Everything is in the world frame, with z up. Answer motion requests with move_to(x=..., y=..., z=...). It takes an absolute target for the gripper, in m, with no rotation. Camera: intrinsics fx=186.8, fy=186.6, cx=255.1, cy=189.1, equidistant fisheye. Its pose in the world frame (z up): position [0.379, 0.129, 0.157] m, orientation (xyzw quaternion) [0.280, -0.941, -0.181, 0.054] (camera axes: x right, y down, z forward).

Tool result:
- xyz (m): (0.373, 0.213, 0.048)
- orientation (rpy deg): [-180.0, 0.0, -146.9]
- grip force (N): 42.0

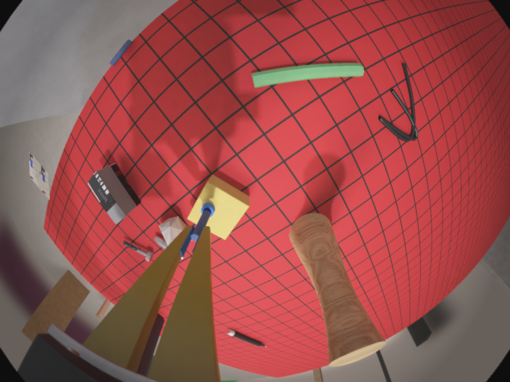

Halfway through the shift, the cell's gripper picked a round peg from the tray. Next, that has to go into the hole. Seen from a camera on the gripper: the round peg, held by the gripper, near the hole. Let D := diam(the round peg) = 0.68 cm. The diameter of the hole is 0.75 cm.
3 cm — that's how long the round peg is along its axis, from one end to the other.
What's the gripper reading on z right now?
0.048
